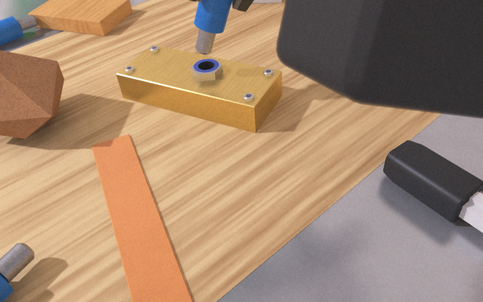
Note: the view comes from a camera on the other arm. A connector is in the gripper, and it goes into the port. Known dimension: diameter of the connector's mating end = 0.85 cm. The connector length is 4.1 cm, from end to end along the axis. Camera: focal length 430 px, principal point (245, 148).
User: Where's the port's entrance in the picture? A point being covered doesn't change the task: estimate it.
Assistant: (206, 65)
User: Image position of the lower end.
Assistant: (202, 51)
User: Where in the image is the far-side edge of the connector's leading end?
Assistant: (202, 49)
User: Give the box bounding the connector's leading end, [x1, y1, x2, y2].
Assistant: [197, 48, 208, 54]
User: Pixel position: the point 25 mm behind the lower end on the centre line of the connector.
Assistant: (214, 4)
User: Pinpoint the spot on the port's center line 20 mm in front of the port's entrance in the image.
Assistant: (201, 30)
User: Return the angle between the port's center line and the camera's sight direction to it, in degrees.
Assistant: 60°
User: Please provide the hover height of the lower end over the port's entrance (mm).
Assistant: 9.9 mm
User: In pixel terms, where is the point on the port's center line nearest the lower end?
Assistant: (204, 48)
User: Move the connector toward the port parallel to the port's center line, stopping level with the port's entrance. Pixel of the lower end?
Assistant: (204, 68)
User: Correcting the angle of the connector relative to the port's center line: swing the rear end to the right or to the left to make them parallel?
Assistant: Left
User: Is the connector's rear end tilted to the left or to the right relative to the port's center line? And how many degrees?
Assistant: Right, 20°
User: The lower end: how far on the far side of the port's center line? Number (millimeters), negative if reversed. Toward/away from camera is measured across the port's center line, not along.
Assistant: -2.7
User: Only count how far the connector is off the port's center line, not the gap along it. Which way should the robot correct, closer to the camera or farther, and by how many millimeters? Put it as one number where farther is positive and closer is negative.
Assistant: +2.7 mm
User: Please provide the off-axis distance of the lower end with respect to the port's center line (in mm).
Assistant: 2.9 mm
